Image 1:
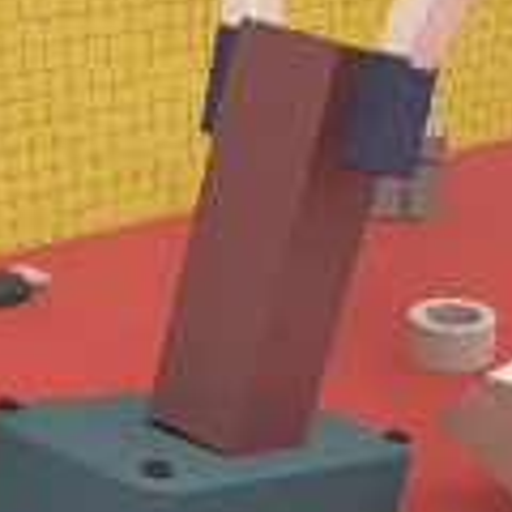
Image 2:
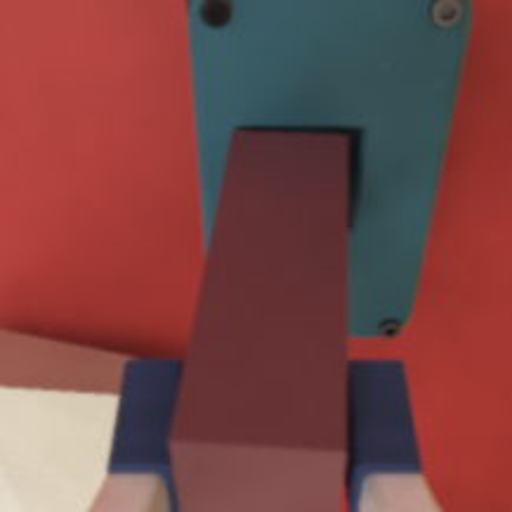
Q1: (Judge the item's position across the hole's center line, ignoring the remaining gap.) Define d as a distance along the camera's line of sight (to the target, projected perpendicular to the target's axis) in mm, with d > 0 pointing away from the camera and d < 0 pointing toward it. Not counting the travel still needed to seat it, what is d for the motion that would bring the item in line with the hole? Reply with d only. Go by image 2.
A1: 1.1

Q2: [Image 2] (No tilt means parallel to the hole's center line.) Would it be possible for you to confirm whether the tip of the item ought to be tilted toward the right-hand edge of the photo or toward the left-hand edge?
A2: It ought to be tilted toward the left-hand edge.

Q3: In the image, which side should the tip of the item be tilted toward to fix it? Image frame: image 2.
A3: Left

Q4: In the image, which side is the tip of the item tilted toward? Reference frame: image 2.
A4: Right

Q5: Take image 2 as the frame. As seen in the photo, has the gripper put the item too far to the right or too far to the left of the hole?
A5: It has put it too far to the left.
